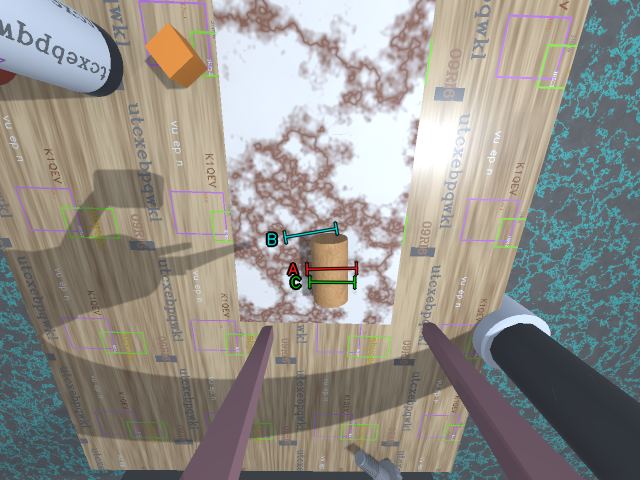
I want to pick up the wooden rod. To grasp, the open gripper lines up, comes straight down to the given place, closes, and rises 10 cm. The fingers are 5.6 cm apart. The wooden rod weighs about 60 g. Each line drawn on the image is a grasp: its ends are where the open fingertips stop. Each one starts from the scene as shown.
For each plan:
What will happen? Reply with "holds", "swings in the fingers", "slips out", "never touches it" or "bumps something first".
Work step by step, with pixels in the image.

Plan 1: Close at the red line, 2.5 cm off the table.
Open fingertips: (307, 269) and (356, 268)
Way in: clear.
The fingers overlap it by 1.7 cm from their tips.
Width at the pads: 4.0 cm
Once gripped, the pads press on it about 15° from head-on.
Weight: about 60 g
Center of mass: (329, 269), 0.3 cm horizontally from the middle of where it's gripped
The pads can hold that.
Answer: holds

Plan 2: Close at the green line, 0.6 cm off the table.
Open fingertips: (309, 282) and (354, 282)
Way in: clear.
The fingers overlap it by 3.5 cm from their tips.
Width at the pads: 4.1 cm
Once gripped, the pads press on it about 5° from head-on.
Weight: about 60 g
Center of mass: (329, 269), 2.4 cm horizontally from the middle of where it's gripped
The pads can hold that.
Answer: holds
